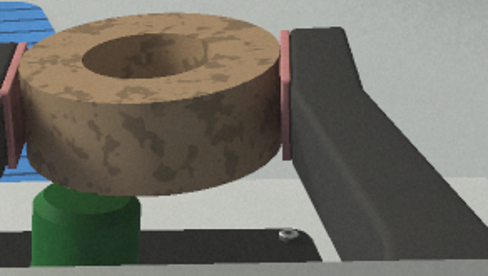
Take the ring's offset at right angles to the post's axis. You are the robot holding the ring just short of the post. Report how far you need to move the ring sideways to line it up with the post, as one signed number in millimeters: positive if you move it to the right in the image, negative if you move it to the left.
-11.7 mm
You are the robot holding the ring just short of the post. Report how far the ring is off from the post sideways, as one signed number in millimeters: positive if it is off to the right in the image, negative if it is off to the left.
+11.7 mm
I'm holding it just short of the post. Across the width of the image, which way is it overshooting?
To the right.
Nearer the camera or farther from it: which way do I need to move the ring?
Farther from it.
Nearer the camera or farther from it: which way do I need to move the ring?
Farther from it.
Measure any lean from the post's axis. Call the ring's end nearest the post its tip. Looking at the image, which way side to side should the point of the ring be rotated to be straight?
Left
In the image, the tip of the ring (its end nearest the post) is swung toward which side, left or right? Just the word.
right
